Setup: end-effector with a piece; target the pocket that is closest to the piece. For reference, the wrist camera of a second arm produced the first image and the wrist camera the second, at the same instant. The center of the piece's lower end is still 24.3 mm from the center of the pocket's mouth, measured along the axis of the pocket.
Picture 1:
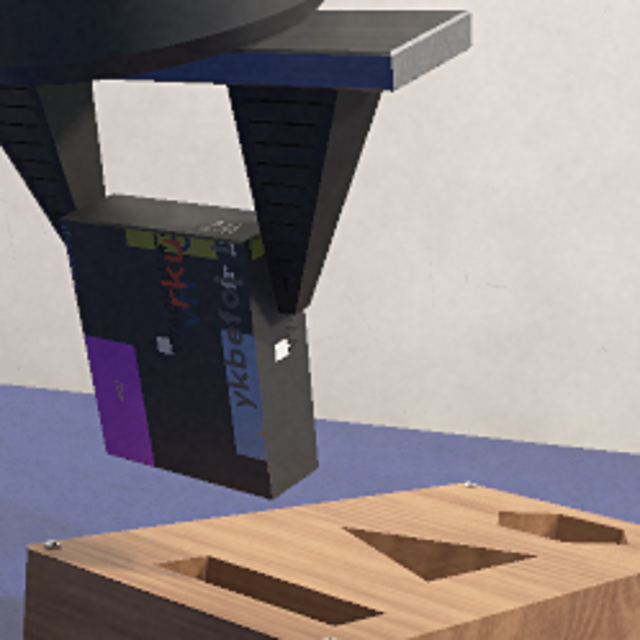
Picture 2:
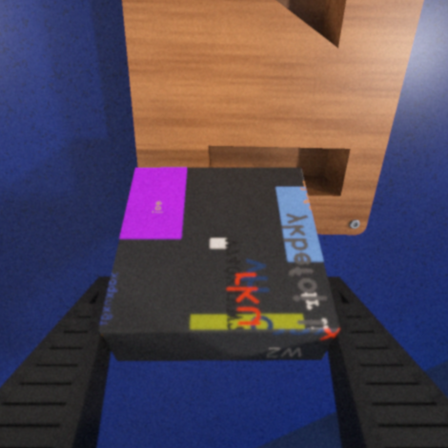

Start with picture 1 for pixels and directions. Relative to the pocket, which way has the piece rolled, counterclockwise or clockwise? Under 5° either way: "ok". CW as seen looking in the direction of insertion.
ok
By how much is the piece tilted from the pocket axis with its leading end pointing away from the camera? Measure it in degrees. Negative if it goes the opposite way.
17
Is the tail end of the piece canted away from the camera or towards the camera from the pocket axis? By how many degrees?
Towards, 17°
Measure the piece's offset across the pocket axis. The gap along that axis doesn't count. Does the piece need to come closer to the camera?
Yes.
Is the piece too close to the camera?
No.
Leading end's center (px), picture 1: (209, 462)
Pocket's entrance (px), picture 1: (266, 588)
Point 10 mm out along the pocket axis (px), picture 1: (271, 546)
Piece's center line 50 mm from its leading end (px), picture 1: (178, 246)
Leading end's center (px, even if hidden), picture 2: (218, 186)
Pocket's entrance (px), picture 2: (277, 171)
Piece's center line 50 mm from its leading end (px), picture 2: (219, 322)
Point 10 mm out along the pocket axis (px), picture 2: (280, 180)
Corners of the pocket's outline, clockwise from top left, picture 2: (208, 145), (350, 148), (340, 196), (208, 193)
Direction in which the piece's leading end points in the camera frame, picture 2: [-0.01, -0.77, 0.63]
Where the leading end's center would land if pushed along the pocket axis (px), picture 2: (218, 165)
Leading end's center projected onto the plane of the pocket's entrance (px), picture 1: (199, 562)
